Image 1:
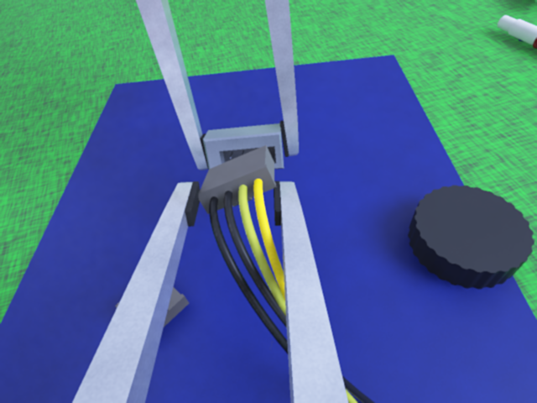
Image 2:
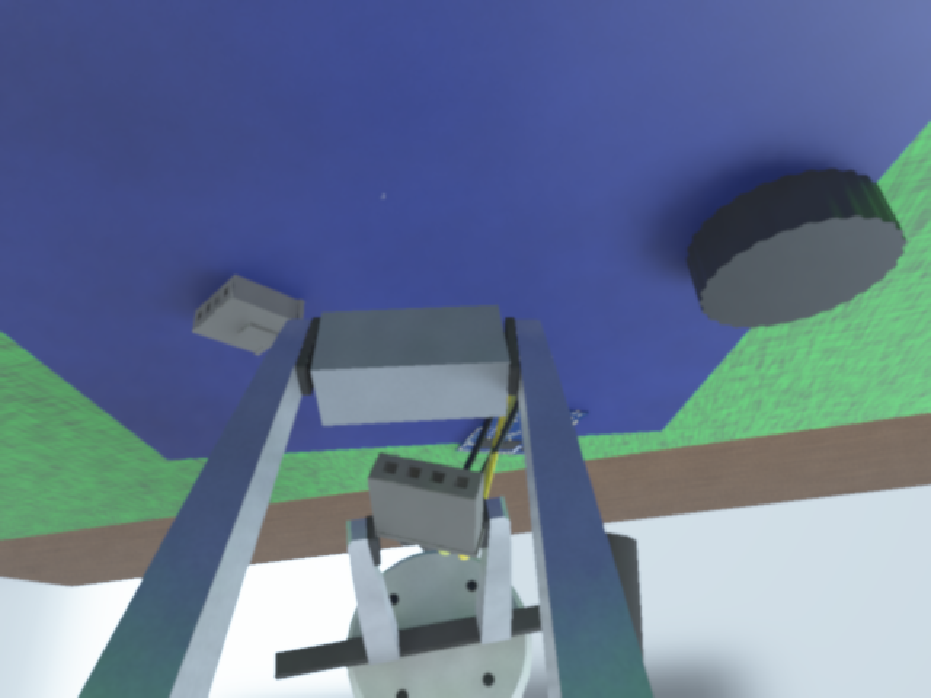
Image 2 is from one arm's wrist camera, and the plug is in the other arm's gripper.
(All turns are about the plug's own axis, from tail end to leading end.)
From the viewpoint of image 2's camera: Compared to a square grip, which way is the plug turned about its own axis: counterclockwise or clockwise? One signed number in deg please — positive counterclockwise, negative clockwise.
-24
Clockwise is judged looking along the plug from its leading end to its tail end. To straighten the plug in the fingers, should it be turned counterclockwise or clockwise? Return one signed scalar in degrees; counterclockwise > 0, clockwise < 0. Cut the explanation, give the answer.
24
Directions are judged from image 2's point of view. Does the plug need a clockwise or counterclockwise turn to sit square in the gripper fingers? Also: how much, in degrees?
Counterclockwise, 24°
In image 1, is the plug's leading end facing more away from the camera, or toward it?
Away
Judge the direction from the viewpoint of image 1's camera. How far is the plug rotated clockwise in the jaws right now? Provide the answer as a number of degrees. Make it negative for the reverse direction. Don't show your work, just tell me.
-24
